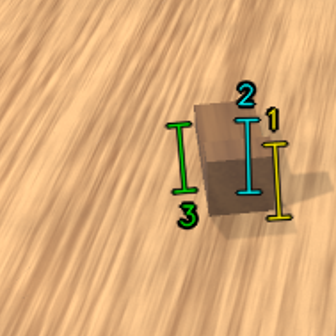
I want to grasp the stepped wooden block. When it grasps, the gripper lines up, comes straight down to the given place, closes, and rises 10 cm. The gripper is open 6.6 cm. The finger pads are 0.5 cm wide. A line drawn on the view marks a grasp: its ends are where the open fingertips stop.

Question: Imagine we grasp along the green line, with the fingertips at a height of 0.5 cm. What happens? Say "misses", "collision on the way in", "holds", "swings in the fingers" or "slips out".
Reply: misses
